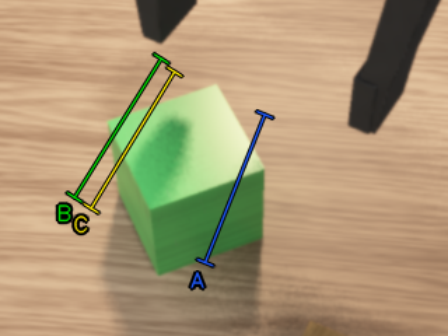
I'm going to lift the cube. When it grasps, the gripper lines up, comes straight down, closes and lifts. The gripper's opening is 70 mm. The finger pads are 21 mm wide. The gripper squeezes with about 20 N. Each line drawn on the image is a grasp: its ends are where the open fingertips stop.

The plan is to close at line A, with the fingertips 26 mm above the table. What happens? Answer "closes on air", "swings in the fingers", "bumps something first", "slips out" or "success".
slips out
